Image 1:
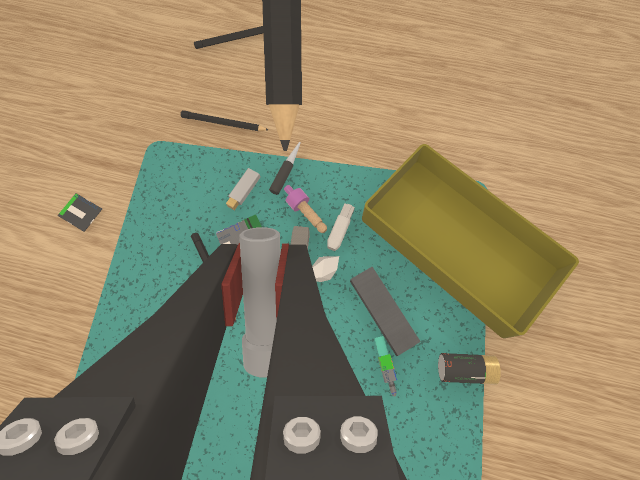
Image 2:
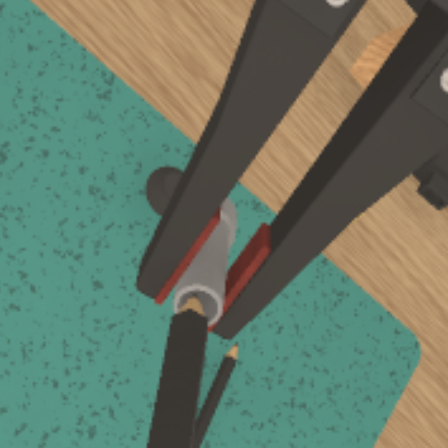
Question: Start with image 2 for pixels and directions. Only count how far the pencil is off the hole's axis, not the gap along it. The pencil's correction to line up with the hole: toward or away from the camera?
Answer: Away

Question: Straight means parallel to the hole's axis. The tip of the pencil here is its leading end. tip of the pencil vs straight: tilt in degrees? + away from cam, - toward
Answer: -2°
